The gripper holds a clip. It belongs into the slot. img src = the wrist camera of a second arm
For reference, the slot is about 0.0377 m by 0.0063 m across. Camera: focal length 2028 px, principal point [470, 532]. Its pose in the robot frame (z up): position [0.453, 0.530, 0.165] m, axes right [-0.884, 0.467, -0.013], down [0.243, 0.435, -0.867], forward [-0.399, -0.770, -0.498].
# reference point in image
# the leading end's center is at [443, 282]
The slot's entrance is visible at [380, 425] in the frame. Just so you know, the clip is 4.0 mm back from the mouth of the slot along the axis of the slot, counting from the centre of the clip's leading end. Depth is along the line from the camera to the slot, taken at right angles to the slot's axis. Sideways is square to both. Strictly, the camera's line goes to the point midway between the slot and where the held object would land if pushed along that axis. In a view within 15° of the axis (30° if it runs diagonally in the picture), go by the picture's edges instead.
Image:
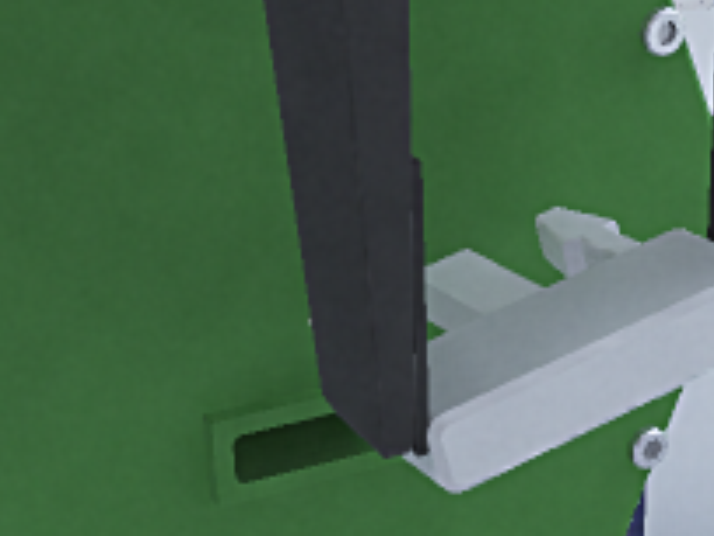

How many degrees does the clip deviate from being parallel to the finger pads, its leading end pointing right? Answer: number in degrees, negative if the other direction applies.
1
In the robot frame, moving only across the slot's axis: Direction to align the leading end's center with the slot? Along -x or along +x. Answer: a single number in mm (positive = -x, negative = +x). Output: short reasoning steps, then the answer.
Move down in the image ≈ 17.6 mm, along [0.73, 0.00, -0.68]
Move farther from the camera ≈ 8.8 mm, along [-0.68, 0.00, -0.73]
x: 17.6 × 0.73 + 8.8 × -0.68 = 6.9 mm
Answer: -6.9
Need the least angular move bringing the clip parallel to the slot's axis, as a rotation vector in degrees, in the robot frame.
[-6, 0, 1]
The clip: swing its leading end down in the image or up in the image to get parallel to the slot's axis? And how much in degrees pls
up, 3°
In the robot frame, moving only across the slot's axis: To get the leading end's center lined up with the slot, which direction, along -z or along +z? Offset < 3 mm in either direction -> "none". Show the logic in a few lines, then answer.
Move down in the image ≈ 17.6 mm, along [0.73, 0.00, -0.68]
Move farther from the camera ≈ 8.8 mm, along [-0.68, 0.00, -0.73]
z: 17.6 × -0.68 + 8.8 × -0.73 = -18.4 mm
Answer: -z
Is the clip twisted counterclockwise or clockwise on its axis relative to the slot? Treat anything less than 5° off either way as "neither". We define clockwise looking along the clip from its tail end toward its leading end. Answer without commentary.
counterclockwise
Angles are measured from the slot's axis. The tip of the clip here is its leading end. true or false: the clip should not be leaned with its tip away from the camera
true
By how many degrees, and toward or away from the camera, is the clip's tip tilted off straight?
6 degrees, away from the camera.
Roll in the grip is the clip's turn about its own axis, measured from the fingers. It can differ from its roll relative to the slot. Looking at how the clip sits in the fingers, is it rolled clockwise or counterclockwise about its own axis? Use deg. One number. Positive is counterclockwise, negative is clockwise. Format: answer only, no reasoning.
12
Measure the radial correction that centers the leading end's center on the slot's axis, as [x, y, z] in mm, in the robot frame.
[6.8, 0.0, -18.5]
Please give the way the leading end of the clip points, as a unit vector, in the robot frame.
[-0.02, -0.99, -0.11]
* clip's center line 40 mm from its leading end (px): [618, 378]
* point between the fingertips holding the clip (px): [575, 381]
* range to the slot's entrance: 24.3 cm
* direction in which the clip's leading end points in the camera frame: [-0.44, -0.34, 0.83]
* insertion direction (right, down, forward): [-0.47, -0.43, 0.77]
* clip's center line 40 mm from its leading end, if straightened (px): [626, 418]
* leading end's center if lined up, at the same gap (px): [395, 438]
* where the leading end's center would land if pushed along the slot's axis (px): [427, 270]
